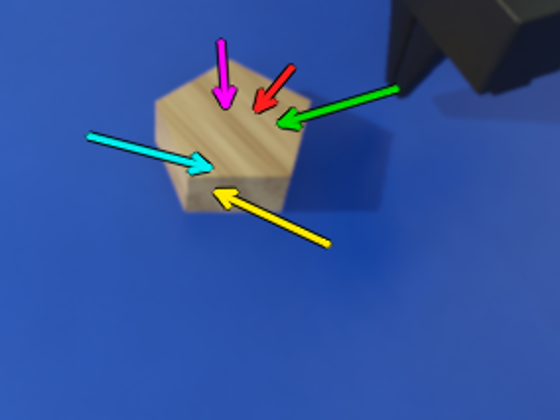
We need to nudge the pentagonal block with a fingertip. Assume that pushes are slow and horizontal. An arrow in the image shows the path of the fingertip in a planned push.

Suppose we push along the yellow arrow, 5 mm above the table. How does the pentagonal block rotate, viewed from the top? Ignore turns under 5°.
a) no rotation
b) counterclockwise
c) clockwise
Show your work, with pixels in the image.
The push goes from (327, 244) to (217, 192).
In the image, it goes mostly left.
The center of mass is at (231, 140). Projected to the push's height, it's at (230, 151).
The push's line passes below the center of mass.
Pushing left, below the center of mass, turns it clockwise.
Answer: c
